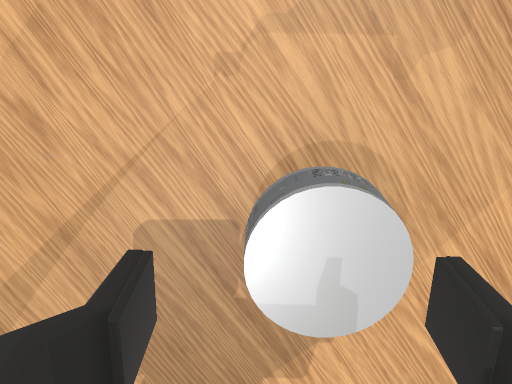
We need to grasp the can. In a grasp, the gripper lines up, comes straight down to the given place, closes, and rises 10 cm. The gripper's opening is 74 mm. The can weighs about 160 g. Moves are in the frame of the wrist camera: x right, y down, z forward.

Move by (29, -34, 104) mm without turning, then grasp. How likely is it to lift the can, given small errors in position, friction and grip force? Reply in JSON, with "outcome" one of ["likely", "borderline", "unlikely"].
{"outcome": "unlikely"}

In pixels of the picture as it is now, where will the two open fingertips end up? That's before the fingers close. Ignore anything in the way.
(259, 174) and (407, 177)

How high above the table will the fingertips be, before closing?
20 mm
